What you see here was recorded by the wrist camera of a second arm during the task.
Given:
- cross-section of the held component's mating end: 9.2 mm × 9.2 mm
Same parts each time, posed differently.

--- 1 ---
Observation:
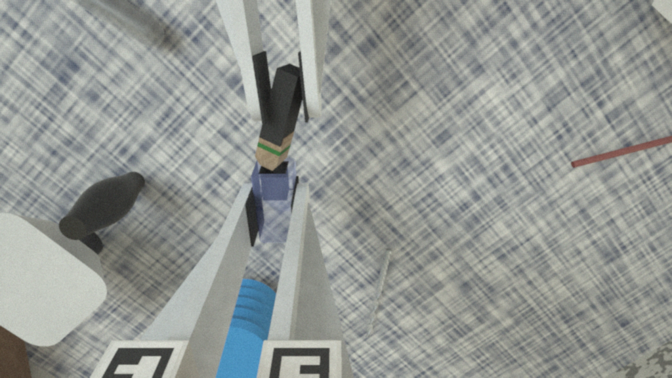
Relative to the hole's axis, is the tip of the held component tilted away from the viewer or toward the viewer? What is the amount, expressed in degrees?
Away, 4 degrees

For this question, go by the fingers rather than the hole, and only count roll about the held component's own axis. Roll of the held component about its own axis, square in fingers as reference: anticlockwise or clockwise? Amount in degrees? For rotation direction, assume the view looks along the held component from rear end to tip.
Clockwise, 19 degrees

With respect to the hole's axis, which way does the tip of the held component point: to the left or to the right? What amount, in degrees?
Left, 17 degrees

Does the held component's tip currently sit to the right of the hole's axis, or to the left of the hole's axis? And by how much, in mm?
Left, 2 mm
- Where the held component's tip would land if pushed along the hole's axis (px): [269, 167]
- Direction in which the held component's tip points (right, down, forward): [-0.30, 0.80, 0.51]

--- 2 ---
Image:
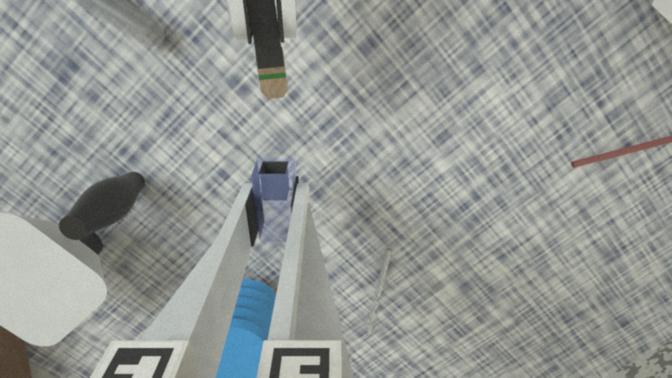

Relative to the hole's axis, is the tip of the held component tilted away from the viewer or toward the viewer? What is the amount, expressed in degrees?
Away, 8 degrees

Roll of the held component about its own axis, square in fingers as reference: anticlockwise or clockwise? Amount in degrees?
0 degrees

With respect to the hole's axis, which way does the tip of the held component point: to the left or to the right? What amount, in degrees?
Right, 3 degrees

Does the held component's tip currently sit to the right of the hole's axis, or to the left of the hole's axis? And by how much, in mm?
Right, 3 mm
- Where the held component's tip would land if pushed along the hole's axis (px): [281, 162]
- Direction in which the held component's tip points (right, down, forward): [0.03, 0.76, 0.64]
